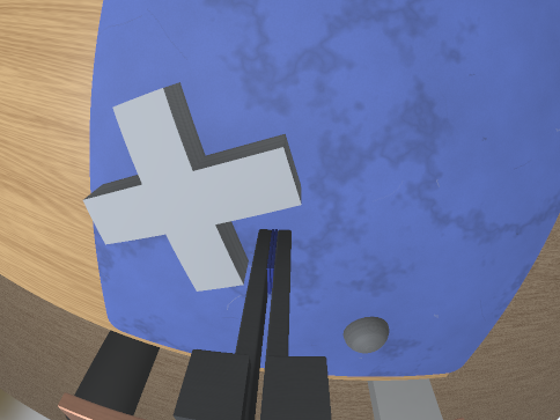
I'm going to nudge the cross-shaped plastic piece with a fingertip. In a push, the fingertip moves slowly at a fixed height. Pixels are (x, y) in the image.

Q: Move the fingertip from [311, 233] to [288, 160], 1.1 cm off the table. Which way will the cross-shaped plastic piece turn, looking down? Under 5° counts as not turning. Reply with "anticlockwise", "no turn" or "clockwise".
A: anticlockwise
